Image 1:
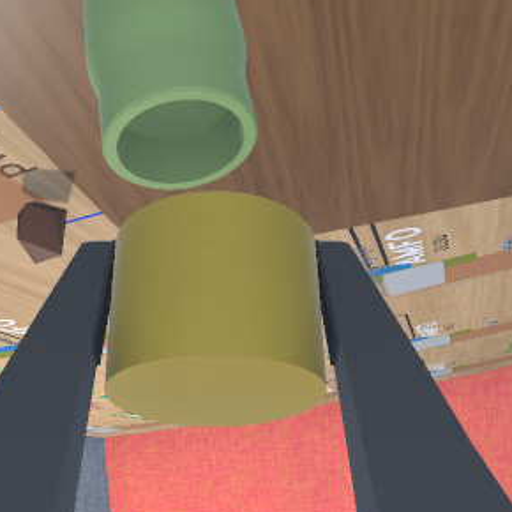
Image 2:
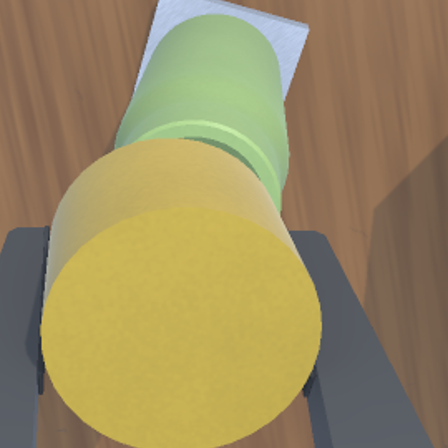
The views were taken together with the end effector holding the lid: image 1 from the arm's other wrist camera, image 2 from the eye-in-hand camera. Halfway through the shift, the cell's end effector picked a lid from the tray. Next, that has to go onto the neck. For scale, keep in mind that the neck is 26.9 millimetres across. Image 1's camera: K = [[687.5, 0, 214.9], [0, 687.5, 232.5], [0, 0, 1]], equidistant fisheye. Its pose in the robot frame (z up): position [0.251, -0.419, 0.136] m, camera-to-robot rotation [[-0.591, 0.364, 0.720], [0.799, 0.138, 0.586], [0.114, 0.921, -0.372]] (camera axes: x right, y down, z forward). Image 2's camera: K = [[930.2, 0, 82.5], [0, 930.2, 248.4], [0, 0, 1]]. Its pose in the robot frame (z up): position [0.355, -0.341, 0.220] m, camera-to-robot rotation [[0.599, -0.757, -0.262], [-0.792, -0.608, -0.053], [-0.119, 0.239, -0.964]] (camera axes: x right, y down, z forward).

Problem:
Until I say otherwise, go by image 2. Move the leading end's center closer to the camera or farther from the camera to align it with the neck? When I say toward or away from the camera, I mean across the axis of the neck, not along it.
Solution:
Farther

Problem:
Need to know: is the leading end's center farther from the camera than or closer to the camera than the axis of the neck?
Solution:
Closer

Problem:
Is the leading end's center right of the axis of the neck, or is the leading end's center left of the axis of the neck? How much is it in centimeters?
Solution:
0.3 cm left

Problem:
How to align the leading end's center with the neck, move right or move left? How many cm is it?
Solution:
0.3 cm right

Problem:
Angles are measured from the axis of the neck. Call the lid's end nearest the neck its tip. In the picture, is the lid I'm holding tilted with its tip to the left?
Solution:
Yes

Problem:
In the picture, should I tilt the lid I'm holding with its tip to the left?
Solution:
No
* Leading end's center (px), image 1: [215, 247]
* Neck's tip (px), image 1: [181, 144]
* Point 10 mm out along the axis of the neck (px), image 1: [189, 191]
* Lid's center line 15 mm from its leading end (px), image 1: [215, 336]
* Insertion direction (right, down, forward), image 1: [-0.16, -0.84, 0.53]
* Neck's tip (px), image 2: [192, 205]
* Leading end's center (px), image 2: [164, 248]
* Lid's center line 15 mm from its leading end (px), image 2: [173, 299]
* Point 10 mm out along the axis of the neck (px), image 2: [188, 230]
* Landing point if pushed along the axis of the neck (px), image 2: [176, 194]
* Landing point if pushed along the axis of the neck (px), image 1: [196, 147]
